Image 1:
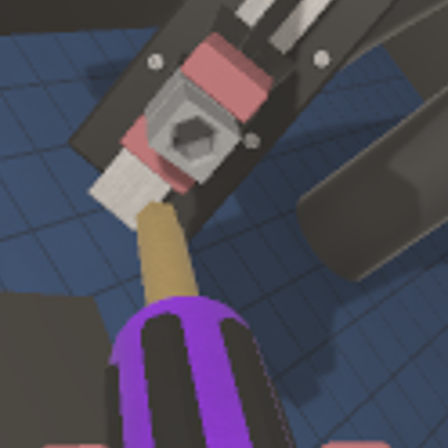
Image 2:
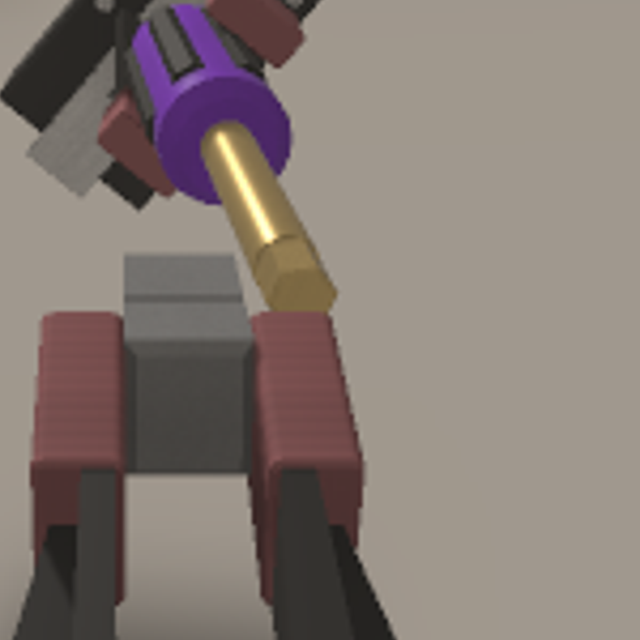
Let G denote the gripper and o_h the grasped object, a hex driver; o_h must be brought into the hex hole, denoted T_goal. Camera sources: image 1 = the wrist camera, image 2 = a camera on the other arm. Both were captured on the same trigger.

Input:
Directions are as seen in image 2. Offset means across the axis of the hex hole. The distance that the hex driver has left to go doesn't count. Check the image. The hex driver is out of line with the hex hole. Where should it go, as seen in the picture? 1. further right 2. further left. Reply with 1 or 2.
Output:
2
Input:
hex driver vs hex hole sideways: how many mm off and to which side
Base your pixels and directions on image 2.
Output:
15.4 mm, right
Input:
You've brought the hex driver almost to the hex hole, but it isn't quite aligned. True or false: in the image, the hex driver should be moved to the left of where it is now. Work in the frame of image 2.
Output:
True
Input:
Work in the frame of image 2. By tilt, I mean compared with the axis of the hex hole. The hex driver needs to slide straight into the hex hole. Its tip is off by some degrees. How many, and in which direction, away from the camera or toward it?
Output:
2 degrees, away from the camera.
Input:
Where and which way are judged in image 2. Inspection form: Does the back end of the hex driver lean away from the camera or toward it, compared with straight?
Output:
The back end leans 2° toward the camera.
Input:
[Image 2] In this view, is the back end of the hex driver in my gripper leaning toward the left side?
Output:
Yes
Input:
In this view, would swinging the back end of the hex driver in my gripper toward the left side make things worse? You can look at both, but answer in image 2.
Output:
Yes
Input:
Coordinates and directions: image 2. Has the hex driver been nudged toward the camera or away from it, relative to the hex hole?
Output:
Away from it
